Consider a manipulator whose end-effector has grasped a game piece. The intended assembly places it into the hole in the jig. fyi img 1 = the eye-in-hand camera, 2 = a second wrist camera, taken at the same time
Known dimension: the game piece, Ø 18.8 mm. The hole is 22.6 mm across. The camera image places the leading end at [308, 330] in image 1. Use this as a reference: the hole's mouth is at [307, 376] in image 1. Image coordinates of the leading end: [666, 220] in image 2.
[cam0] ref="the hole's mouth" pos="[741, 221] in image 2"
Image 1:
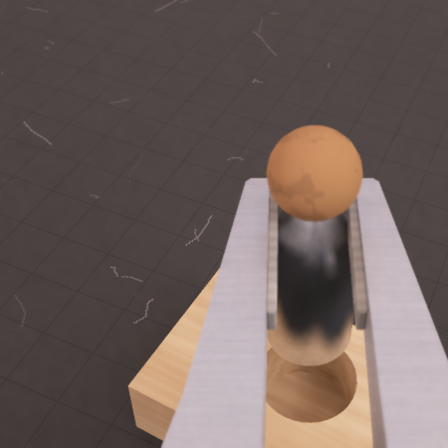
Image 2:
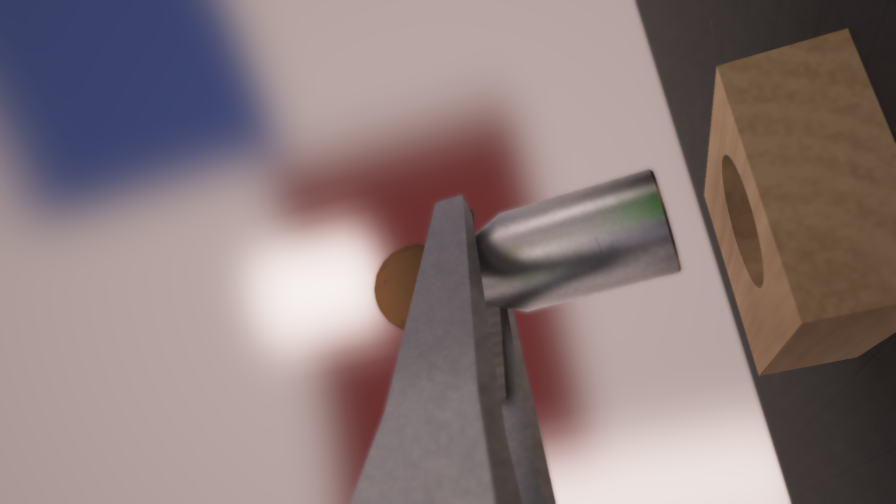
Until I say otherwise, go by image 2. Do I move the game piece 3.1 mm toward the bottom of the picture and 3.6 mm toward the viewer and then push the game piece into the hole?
Yes. It's already straight, so go ahead.
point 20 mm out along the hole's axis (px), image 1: [313, 324]
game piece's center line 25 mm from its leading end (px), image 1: [311, 255]
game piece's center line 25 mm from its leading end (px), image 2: [528, 258]
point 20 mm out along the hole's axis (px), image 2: [619, 250]
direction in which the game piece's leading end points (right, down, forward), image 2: [0.93, -0.27, -0.26]
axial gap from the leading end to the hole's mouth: 11.1 mm
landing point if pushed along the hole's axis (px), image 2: [733, 203]
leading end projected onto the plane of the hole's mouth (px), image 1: [305, 358]
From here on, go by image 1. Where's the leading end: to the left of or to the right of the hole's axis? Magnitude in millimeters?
0.9 mm left
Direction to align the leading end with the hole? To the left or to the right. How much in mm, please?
0.9 mm right
